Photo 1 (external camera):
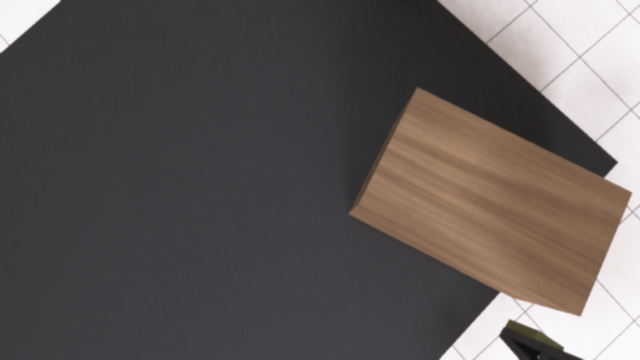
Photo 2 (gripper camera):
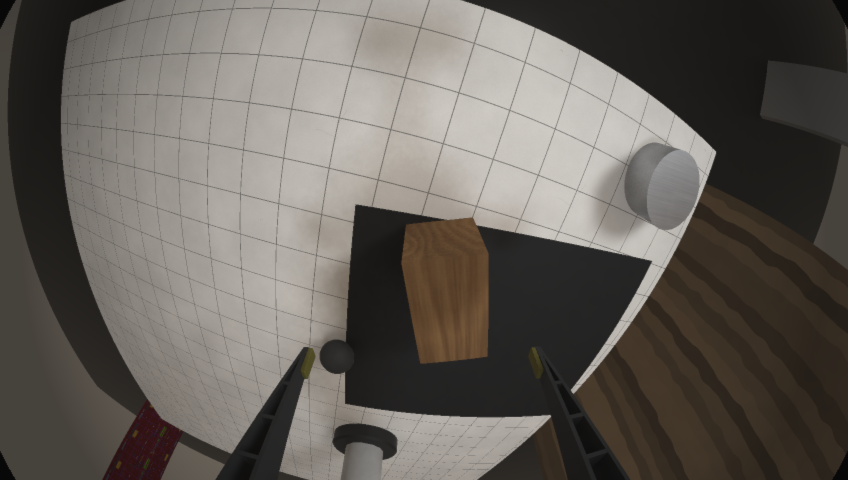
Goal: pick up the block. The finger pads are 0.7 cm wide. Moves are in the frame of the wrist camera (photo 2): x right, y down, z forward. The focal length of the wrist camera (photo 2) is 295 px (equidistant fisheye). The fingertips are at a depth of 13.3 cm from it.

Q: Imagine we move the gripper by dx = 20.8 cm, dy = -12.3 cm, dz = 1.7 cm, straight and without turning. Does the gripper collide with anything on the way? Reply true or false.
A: false
